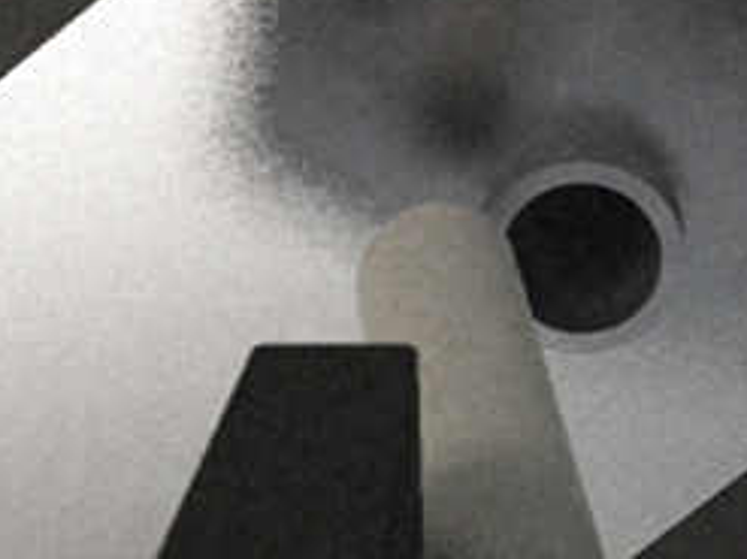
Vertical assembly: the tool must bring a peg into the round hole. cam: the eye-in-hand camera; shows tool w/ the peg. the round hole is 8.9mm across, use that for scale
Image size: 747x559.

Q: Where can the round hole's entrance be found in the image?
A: (581, 258)
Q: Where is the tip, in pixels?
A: (433, 267)
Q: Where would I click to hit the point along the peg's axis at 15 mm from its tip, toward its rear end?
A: (472, 441)
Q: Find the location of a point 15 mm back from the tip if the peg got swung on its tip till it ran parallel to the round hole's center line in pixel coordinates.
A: (407, 453)
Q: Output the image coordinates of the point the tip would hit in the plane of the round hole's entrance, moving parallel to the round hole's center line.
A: (439, 222)
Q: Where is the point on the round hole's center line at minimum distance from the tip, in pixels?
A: (580, 305)
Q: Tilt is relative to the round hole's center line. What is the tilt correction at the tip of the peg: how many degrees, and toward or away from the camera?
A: 2° toward the camera
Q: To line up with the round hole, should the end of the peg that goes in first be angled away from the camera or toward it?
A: toward
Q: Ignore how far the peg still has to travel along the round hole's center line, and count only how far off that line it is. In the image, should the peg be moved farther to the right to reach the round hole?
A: Yes
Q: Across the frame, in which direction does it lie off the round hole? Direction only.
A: left
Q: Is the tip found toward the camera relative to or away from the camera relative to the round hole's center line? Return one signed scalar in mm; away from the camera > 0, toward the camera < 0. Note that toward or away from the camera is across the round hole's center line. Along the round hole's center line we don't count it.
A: -1.5
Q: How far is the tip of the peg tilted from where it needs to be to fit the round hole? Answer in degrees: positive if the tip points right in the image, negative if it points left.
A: -11°
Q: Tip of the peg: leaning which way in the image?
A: Left
